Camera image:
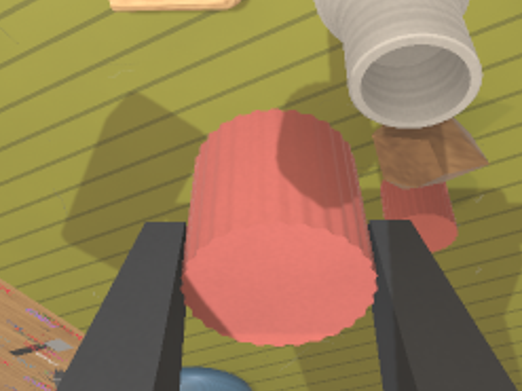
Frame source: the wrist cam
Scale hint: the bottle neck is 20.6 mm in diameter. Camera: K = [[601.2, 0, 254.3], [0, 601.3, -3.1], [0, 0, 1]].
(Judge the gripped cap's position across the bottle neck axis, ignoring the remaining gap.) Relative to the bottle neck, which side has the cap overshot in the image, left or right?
Left
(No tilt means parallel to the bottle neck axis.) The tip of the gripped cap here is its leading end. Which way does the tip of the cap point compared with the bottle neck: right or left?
Left
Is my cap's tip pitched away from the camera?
Yes.
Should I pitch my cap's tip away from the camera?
No.
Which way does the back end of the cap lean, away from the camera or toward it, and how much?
Toward the camera, 6 degrees.
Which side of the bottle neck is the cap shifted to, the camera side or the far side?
The far side, 16.3 mm.
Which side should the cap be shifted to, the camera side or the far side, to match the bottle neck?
The camera side, 16.3 mm.
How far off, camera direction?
16.3 mm too far from the camera.
